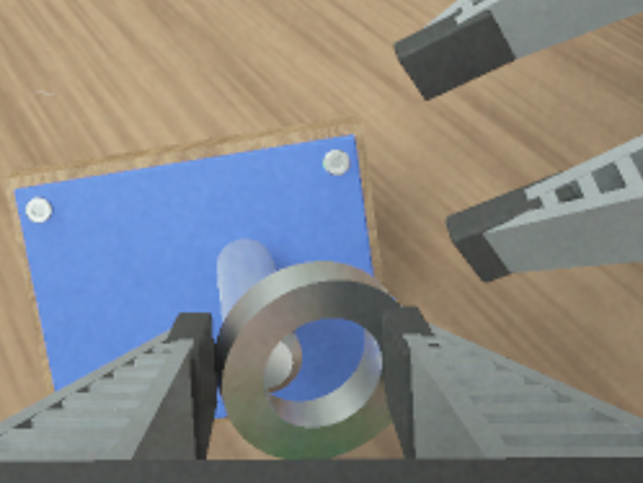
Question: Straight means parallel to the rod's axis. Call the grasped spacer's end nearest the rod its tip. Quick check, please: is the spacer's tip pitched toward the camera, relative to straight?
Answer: Yes

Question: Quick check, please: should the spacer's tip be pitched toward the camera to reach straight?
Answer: No

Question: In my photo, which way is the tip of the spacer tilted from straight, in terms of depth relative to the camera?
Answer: Toward the camera

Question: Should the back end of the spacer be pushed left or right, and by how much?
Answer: Left, 8°

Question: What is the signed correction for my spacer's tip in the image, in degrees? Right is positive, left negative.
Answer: 8°

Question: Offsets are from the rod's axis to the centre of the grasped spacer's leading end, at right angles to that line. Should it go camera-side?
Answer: No.

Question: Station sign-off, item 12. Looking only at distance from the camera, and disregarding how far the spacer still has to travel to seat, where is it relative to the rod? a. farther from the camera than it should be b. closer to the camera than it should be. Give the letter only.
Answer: b

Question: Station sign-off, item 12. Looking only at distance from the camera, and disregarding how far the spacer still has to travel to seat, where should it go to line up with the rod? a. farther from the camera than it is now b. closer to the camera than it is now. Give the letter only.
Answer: a

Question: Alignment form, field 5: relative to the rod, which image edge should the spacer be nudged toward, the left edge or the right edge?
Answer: Left edge

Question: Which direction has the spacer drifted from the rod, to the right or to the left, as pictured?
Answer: It has drifted to the right.
